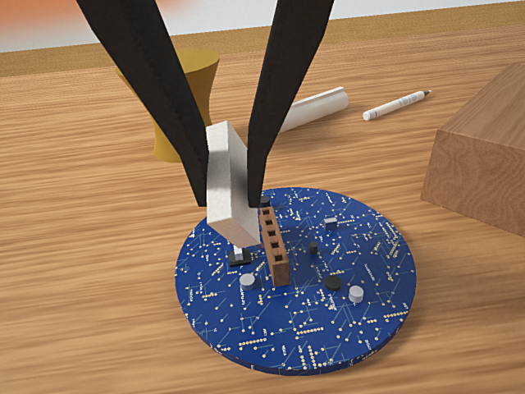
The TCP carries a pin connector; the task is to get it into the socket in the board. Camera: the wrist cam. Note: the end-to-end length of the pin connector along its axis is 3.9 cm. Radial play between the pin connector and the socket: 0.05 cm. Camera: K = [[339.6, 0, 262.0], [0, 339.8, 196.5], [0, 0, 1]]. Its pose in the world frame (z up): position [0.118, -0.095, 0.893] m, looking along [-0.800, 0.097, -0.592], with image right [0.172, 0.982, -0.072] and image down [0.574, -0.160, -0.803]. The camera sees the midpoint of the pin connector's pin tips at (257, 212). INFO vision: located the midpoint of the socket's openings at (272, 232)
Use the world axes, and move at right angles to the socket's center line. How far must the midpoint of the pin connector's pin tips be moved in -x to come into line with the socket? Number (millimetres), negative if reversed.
-0.2
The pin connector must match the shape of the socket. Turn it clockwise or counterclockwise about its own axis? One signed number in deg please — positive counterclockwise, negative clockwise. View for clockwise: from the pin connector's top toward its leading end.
+9
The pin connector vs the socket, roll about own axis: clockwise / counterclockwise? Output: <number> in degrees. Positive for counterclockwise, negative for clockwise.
-9
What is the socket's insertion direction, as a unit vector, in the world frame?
[0.00, 0.00, -1.00]
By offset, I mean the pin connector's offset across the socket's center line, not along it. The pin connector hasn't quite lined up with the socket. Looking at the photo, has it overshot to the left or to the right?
It has overshot to the left.
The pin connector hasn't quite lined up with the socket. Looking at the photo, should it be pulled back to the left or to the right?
It should be pulled back to the right.
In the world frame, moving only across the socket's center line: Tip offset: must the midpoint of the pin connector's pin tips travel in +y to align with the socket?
Yes
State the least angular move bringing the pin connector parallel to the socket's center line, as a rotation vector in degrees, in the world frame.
[-21, -21, 0]
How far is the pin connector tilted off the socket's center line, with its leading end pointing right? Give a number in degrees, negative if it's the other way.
+18
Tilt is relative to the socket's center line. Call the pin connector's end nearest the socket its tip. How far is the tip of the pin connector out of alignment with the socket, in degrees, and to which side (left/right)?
18 degrees, right
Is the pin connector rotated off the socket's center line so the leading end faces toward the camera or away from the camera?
Away
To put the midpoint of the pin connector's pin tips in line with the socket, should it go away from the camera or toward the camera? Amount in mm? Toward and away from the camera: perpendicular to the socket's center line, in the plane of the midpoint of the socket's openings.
Away, 0.5 mm
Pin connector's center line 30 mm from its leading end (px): (229, 180)
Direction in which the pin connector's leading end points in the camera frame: [0.35, 0.44, 0.83]
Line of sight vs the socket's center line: 48°
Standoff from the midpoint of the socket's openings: 13.1 mm
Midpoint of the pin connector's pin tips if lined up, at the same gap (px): (270, 211)
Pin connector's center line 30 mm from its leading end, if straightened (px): (251, 153)
